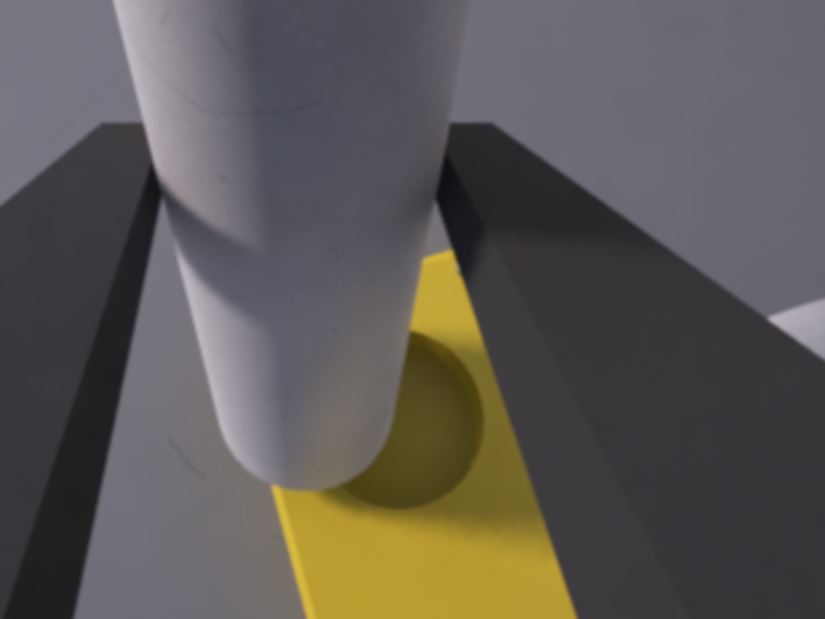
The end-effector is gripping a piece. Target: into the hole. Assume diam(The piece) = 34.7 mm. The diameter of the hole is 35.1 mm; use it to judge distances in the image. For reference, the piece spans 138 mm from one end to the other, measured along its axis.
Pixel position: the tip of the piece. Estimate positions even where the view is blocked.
(305, 400)
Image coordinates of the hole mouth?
(395, 415)
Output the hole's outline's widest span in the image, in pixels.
182
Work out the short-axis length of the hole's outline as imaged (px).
173
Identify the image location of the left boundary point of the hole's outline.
(308, 416)
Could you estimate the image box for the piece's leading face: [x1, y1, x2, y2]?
[218, 319, 393, 491]
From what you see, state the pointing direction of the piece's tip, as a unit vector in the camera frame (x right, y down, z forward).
[0.02, 0.59, 0.80]
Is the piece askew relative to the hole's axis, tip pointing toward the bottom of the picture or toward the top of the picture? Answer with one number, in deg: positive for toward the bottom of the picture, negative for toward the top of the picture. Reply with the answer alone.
11
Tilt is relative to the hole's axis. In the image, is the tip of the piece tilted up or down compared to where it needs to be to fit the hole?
down
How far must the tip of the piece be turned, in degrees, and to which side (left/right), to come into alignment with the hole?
3 degrees, right
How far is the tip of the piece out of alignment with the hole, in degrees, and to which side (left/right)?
3 degrees, left
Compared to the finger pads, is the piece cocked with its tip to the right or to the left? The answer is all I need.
right
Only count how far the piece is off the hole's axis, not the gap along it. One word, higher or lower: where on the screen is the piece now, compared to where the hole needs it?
higher
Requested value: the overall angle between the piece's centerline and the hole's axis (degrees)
11
